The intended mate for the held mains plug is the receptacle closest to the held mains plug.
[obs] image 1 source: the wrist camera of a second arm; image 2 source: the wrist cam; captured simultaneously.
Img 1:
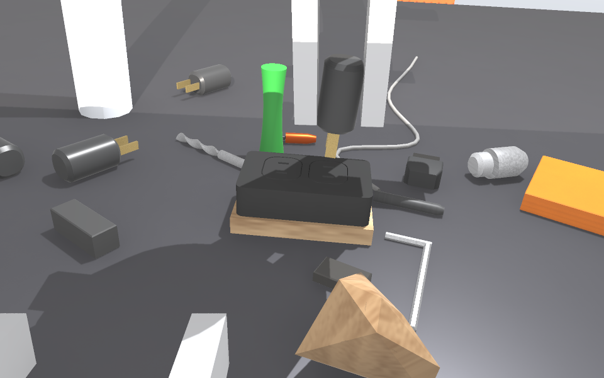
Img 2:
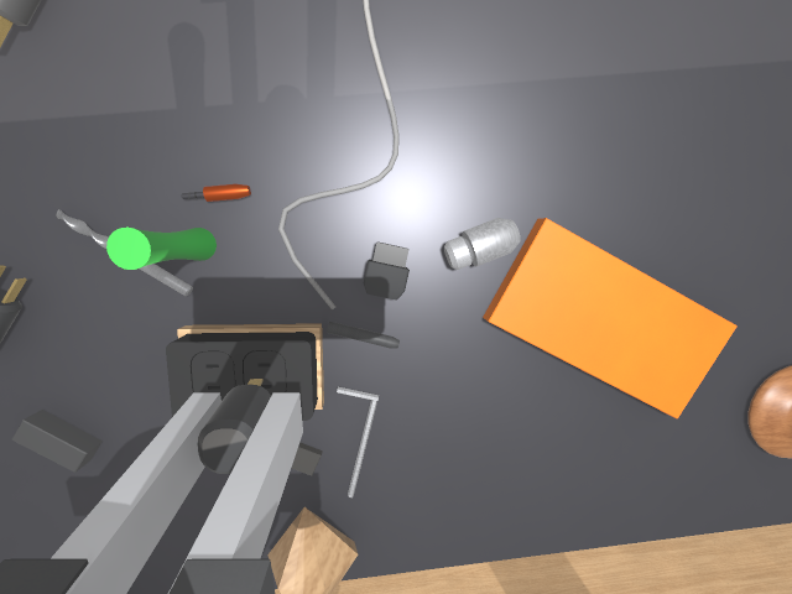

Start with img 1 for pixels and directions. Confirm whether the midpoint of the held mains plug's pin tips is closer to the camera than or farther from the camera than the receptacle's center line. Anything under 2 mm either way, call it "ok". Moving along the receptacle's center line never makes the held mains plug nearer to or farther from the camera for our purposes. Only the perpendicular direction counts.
closer

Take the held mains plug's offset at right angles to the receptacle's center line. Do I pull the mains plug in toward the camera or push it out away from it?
Push it out away from the camera, 3 mm.

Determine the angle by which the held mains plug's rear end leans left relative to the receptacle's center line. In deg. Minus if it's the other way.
-4

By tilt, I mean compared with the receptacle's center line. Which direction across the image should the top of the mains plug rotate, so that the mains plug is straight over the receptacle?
Left
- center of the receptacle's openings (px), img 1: [328, 171]
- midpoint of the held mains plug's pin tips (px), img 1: [330, 152]
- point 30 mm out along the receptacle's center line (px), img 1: [332, 126]
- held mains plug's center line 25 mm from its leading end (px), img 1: [336, 113]
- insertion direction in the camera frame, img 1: [-0.06, 0.86, 0.50]
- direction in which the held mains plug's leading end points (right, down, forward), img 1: [-0.12, 0.84, 0.52]
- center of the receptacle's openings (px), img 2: [264, 375]
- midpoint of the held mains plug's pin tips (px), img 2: [257, 391]
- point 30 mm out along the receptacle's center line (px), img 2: [248, 397]
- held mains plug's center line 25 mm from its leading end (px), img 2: [245, 413]
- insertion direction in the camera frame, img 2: [-0.06, -0.16, 0.99]
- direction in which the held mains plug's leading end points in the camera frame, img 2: [-0.12, -0.18, 0.98]
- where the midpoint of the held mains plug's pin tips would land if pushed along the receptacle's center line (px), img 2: [265, 381]
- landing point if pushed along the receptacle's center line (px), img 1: [328, 174]
